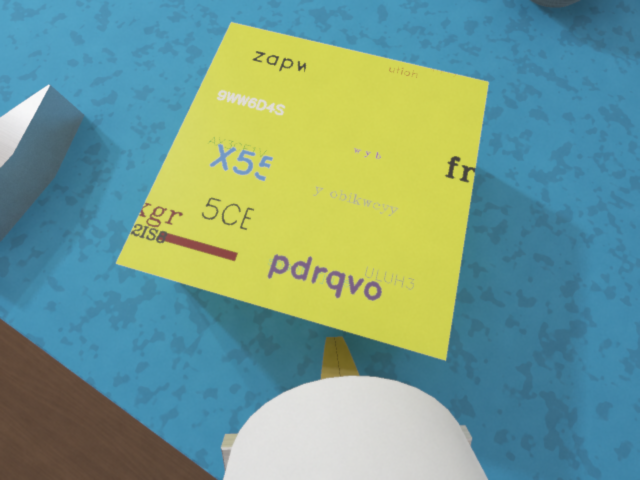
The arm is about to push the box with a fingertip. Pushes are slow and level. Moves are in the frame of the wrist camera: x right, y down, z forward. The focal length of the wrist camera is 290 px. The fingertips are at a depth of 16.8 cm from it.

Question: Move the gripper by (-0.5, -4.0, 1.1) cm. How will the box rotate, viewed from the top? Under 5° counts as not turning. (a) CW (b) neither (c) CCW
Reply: b

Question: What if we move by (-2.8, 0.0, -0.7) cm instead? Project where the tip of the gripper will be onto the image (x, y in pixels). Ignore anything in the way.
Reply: (285, 347)

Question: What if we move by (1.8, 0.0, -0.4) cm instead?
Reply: (367, 344)
